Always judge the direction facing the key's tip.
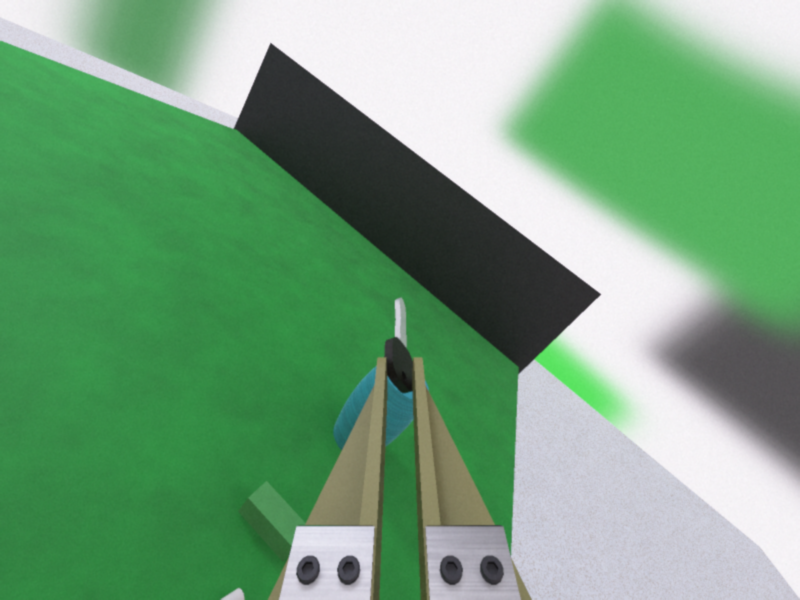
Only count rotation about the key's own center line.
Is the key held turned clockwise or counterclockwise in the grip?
clockwise
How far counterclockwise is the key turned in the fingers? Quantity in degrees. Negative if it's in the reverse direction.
-27
